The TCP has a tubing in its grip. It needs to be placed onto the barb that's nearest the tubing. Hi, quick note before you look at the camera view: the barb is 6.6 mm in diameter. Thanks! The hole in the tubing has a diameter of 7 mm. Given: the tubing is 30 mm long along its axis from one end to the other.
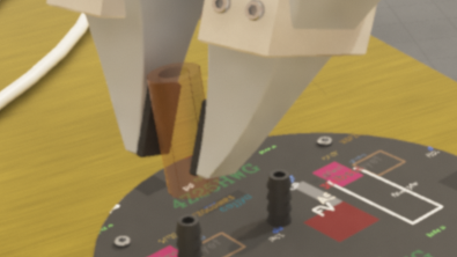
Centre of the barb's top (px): [188, 220]
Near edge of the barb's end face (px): [188, 225]
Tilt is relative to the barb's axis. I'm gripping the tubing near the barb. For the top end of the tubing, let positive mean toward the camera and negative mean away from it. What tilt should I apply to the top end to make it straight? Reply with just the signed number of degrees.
5
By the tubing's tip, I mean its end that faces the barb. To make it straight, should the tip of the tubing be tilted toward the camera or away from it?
The tip should be tilted 5° away from the camera.
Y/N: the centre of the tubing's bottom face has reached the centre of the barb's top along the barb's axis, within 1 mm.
No
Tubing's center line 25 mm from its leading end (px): [176, 91]
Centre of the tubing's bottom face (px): [193, 187]
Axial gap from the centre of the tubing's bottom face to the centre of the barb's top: 9.6 mm
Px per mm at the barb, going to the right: 4.1
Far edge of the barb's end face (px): [187, 214]
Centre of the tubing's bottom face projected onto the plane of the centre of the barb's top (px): [195, 220]
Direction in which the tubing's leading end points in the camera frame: [0.21, 0.87, 0.45]
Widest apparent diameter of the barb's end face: 21 px
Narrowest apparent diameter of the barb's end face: 11 px
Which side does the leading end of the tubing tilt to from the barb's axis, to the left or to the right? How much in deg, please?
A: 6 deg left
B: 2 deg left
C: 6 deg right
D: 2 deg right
C
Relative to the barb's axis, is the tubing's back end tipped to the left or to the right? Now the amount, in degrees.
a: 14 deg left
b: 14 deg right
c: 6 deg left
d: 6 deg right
c
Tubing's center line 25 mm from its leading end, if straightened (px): [188, 94]
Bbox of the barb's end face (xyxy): [177, 214, 198, 225]
